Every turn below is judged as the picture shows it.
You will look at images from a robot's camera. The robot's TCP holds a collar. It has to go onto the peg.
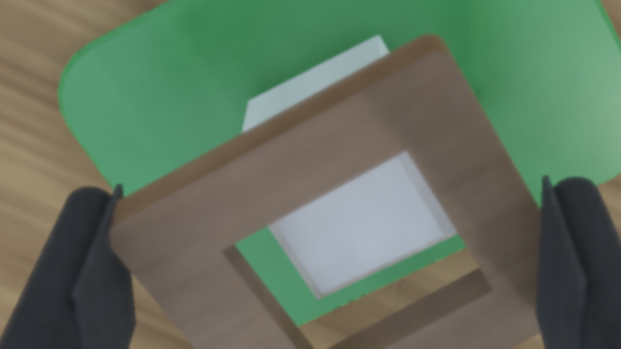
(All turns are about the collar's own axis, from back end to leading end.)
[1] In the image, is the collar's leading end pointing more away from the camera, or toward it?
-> Away

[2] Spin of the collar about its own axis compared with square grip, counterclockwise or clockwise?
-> Counterclockwise

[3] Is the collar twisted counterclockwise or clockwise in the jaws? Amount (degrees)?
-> Counterclockwise, 27°
